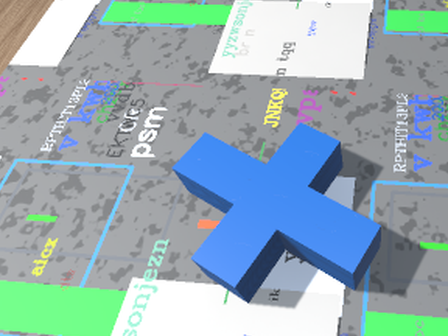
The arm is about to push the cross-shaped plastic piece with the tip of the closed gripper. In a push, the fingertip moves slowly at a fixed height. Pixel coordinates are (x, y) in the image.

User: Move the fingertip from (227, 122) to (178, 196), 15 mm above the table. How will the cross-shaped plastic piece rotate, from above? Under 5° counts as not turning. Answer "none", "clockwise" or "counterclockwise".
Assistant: counterclockwise
